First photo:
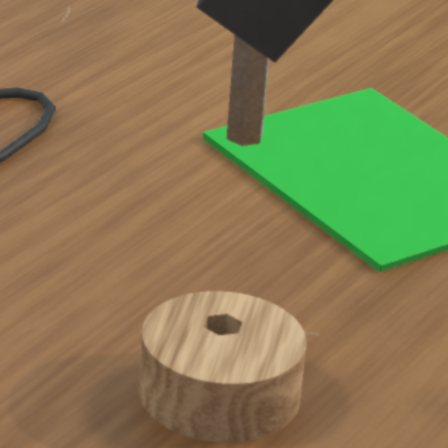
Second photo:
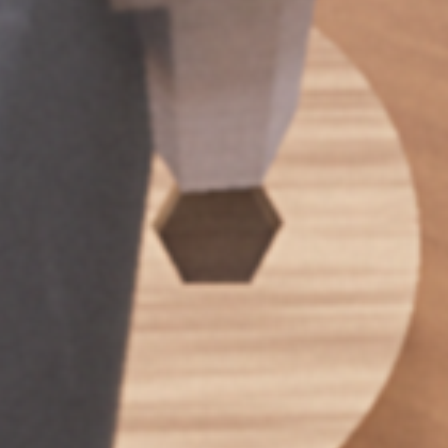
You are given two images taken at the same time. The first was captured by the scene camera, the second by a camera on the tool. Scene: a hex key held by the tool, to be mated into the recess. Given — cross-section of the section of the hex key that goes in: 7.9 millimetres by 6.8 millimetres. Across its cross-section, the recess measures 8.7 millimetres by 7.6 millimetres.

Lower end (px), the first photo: (244, 138)
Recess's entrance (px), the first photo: (223, 324)
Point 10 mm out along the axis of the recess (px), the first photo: (226, 284)
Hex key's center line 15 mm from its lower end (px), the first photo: (249, 71)
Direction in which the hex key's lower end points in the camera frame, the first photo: [-0.05, 0.87, 0.49]
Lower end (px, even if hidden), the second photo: (217, 118)
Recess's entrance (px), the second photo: (217, 223)
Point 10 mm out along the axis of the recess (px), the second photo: (218, 200)
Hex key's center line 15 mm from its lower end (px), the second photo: (218, 58)
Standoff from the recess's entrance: 45.0 mm
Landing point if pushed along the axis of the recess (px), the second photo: (213, 241)
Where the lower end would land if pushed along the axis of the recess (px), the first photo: (227, 326)

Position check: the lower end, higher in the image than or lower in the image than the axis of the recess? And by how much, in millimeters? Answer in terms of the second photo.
1.1 mm lower

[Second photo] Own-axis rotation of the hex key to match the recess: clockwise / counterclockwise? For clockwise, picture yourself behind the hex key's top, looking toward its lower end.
Clockwise

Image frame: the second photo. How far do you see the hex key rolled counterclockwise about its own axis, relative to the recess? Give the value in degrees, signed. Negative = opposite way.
4

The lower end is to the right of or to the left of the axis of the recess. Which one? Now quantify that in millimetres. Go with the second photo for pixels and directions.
0.2 mm left

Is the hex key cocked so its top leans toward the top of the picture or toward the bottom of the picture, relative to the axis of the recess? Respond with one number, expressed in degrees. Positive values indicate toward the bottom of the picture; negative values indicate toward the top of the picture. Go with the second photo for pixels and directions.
0

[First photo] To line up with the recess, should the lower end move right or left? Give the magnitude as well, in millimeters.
1.0 mm left

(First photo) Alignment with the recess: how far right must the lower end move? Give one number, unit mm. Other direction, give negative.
-1.0
